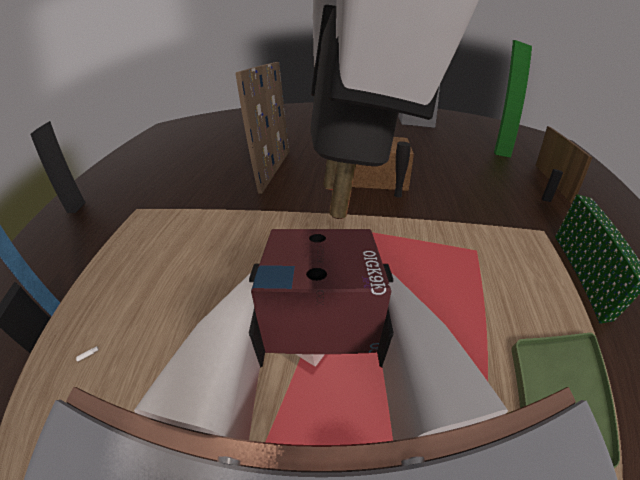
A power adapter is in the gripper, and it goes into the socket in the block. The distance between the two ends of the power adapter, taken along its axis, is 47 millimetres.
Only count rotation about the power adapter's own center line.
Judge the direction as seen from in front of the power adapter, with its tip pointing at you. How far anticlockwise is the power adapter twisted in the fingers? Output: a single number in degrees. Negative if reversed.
2
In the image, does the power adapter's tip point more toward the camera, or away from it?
away
